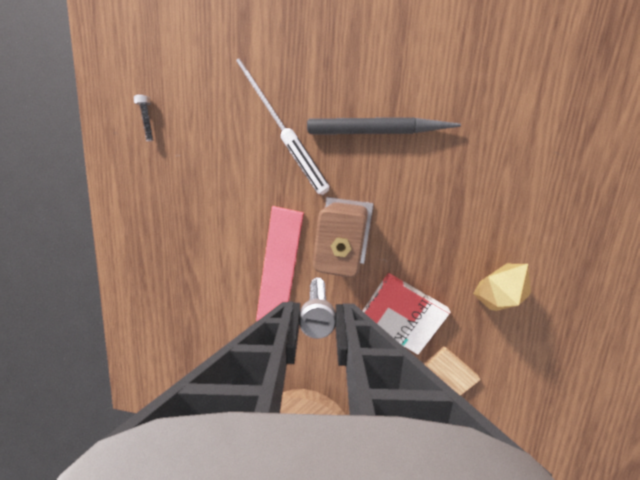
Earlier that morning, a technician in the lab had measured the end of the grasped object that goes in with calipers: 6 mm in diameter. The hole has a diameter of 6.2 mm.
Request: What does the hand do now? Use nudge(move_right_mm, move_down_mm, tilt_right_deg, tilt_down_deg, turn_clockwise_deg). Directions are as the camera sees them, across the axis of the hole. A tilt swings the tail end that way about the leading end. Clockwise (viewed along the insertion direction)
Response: nudge(2.4, 0.2, -10, 1, 0)

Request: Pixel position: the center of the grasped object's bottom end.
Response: (317, 284)

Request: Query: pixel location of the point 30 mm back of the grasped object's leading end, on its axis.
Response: (317, 317)

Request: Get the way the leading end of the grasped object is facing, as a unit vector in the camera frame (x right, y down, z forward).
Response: [-0.01, -0.21, 0.98]

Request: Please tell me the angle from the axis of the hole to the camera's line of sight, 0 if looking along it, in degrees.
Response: 15 degrees

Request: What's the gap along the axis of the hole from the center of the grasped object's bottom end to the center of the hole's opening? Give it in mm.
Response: Hard to tell when looking along the axis: probably 54 to 74 mm. A side view would help.

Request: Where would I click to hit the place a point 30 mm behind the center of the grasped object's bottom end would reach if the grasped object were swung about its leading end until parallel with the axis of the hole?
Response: (301, 317)

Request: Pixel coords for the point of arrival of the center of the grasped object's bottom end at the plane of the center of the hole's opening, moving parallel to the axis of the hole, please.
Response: (337, 247)
